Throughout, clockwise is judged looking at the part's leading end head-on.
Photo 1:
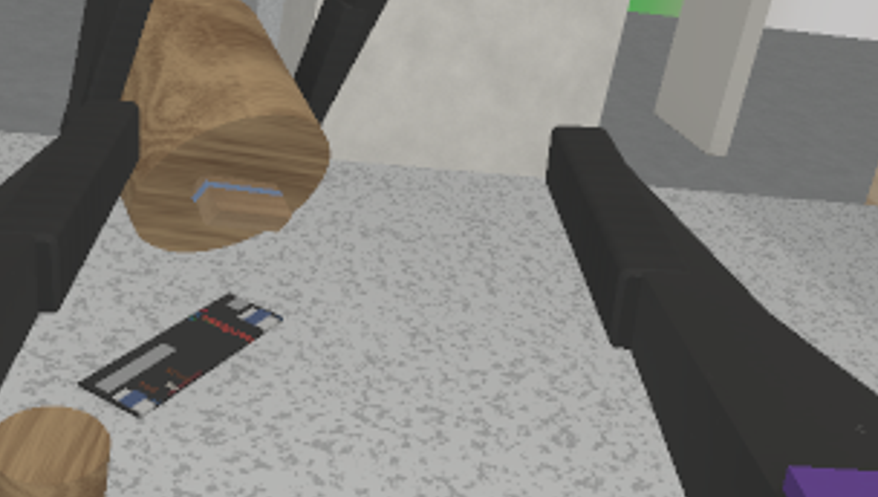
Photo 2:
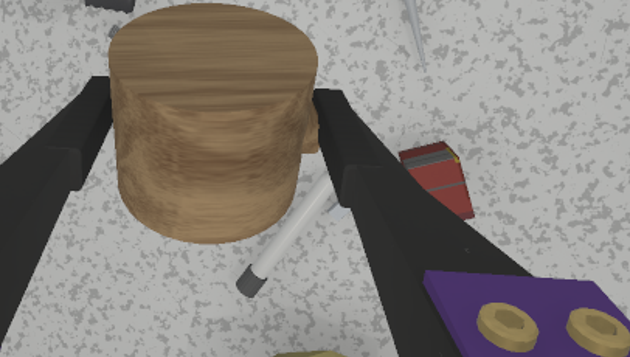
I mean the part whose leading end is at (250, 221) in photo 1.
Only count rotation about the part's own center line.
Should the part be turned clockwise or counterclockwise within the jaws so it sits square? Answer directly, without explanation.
Counterclockwise
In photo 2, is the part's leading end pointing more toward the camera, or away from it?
Away
